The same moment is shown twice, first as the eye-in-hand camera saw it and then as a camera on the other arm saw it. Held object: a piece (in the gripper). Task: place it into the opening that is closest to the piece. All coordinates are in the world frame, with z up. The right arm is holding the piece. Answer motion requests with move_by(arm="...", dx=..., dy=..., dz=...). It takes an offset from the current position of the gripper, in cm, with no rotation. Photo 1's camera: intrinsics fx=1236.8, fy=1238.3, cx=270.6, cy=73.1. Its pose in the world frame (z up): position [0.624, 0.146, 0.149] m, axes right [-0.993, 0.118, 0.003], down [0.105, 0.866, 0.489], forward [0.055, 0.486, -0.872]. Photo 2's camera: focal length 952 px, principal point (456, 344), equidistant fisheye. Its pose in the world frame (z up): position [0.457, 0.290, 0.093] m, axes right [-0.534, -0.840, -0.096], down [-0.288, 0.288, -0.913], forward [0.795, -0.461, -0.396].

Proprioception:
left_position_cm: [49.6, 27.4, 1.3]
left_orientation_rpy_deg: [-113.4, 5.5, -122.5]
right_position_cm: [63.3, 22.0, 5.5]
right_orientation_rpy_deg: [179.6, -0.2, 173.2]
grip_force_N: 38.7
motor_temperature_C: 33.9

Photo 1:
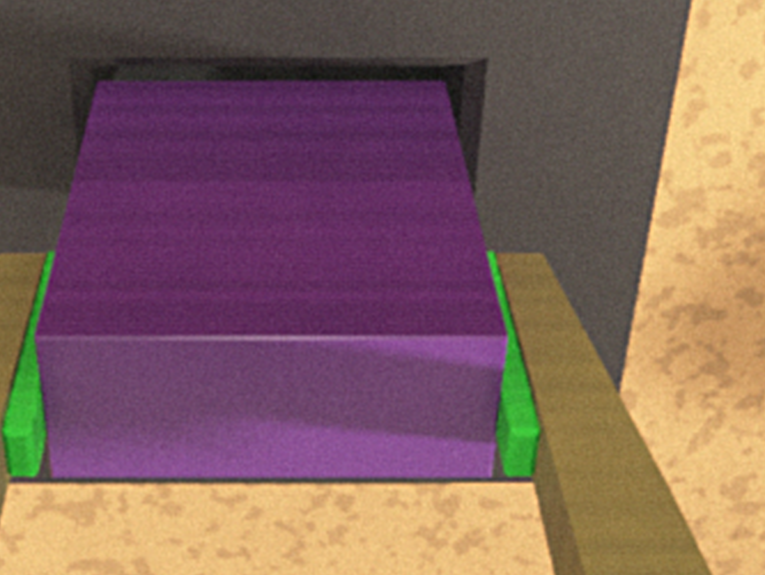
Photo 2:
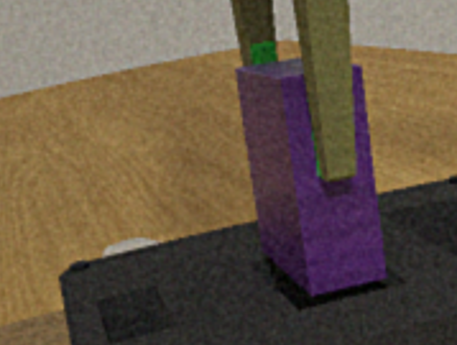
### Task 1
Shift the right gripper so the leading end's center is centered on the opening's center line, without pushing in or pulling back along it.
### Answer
move_by(arm="right", dx=-0.1, dy=0.1, dz=0.0)
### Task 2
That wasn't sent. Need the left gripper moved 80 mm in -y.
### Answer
move_by(arm="left", dx=0.0, dy=-8.0, dz=0.0)
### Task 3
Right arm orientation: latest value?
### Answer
[179.6, -0.2, 173.2]
